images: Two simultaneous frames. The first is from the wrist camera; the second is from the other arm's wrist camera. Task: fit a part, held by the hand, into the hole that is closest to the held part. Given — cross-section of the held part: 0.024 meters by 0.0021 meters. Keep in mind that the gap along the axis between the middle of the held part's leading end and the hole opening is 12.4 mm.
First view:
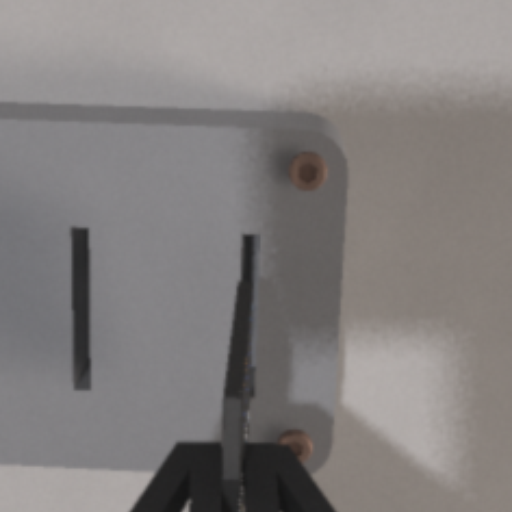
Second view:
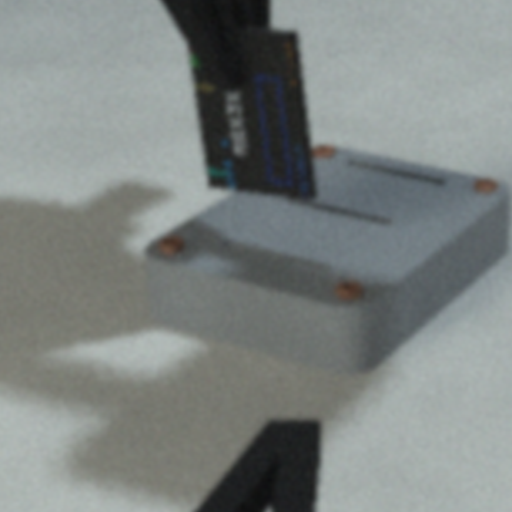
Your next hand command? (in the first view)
Swing the part's rear end 5 deg nearer to the camera, pivoting on its leading end. Move the part 2 mm nearer to the camera. Then guide it straight in.
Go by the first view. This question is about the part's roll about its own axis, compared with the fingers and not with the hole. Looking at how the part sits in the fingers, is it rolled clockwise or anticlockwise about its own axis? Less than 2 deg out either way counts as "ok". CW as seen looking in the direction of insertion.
ok
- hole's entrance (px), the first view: (248, 317)
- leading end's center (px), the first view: (243, 364)
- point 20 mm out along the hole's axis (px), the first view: (242, 368)
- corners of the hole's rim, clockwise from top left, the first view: (241, 233), (260, 234), (254, 398), (236, 397)
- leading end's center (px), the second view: (262, 192)
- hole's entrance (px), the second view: (274, 254)
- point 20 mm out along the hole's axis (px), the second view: (270, 158)
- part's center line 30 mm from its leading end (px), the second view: (241, 39)
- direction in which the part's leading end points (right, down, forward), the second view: [0.08, 0.91, 0.41]
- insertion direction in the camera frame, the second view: [0.00, 0.89, 0.45]
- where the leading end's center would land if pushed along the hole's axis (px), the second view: (265, 251)
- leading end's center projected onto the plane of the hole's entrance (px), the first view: (247, 333)
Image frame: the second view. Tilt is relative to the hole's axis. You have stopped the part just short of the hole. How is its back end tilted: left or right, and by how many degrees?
Left, 4°
